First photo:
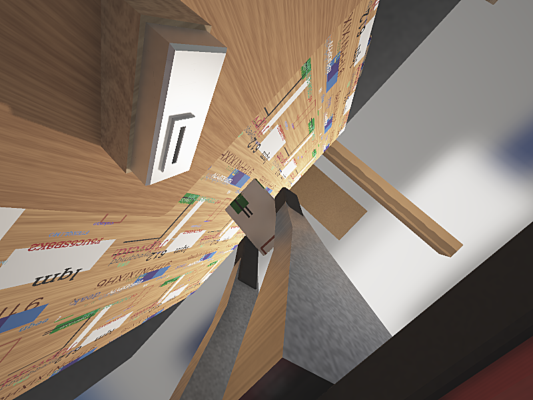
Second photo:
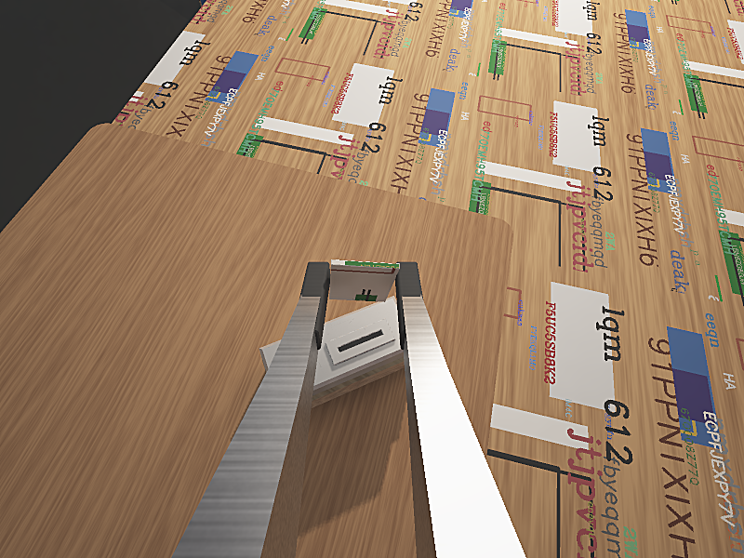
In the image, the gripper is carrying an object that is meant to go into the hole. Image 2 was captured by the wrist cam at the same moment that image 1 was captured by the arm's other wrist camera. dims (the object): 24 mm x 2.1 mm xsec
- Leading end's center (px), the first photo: x=239, y=194
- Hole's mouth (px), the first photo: x=178, y=146
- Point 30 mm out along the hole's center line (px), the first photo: x=216, y=184
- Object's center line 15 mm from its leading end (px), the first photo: x=258, y=215
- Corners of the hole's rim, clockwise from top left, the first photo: x=181, y=127, x=185, y=126, x=176, y=162, x=172, y=163
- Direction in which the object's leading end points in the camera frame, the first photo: [-0.65, -0.74, 0.17]
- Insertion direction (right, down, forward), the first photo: [-0.71, -0.68, 0.20]
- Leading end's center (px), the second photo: x=357, y=298
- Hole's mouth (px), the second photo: x=360, y=340
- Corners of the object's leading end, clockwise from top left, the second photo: x=329, y=294, x=384, y=297, x=385, y=302, x=329, y=299
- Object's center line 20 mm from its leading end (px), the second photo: x=362, y=278
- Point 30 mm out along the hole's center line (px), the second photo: x=361, y=322
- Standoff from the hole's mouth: 40.4 mm
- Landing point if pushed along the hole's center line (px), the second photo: x=357, y=327
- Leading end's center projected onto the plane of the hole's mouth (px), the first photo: x=189, y=144
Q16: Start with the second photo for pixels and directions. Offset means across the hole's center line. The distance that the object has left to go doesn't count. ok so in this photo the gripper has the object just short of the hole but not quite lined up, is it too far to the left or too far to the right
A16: too far to the left
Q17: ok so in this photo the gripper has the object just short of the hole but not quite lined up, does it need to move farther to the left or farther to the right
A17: farther to the right
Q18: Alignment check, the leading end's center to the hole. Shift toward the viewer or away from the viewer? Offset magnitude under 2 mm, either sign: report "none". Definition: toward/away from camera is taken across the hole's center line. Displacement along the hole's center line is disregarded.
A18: Toward
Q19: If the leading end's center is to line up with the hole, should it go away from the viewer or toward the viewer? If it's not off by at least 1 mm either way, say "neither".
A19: Toward
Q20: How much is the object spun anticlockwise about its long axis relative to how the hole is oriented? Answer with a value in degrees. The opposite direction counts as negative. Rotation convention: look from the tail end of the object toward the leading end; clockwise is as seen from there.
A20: -23.5
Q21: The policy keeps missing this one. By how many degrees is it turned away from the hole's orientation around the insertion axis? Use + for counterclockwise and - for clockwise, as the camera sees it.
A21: -23.5°
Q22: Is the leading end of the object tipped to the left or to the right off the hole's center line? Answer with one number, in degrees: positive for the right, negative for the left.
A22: -5.1
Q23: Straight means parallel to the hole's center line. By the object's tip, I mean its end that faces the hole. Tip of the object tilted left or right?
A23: Left
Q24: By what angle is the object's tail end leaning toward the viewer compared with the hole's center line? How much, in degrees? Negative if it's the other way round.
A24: 0.0
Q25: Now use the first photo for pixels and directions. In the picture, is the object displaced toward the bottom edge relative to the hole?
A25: No
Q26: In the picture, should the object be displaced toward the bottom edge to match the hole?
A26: Yes
